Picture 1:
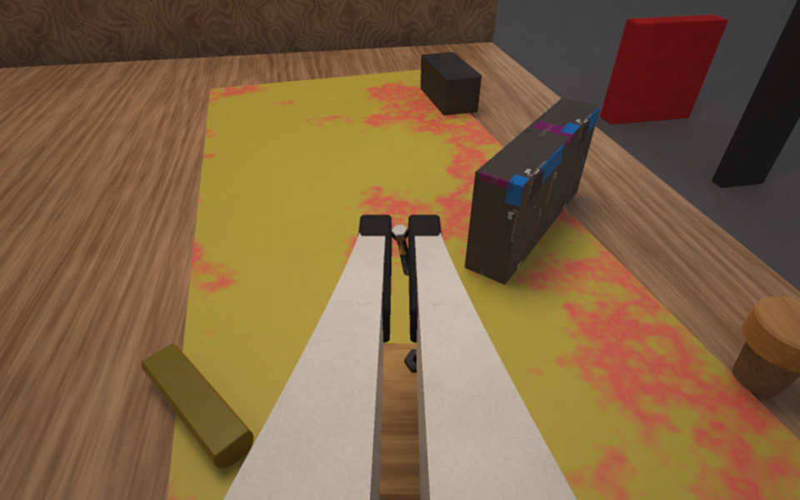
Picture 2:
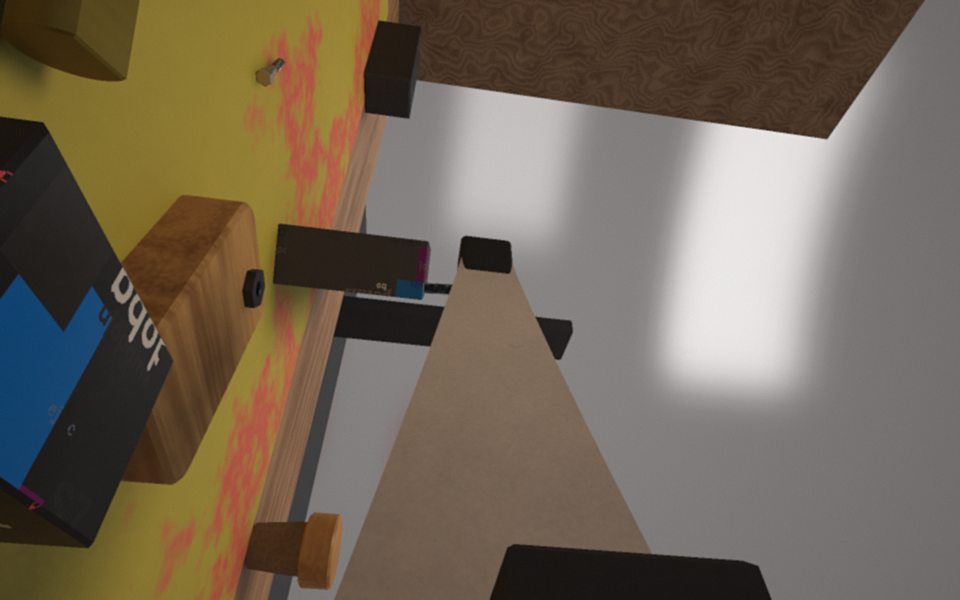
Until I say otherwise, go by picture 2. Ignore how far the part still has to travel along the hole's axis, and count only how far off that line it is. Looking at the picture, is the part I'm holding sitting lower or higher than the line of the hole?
higher

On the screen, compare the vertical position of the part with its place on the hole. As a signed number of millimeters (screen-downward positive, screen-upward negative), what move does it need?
+4.9 mm

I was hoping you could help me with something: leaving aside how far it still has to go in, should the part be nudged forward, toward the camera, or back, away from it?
back

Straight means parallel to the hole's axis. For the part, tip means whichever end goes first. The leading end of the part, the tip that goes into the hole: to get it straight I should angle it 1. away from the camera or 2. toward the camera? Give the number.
2

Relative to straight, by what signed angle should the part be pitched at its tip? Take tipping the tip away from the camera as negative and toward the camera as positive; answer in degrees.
+10°

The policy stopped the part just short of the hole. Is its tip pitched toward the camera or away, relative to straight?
Its tip is pitched away from the camera.
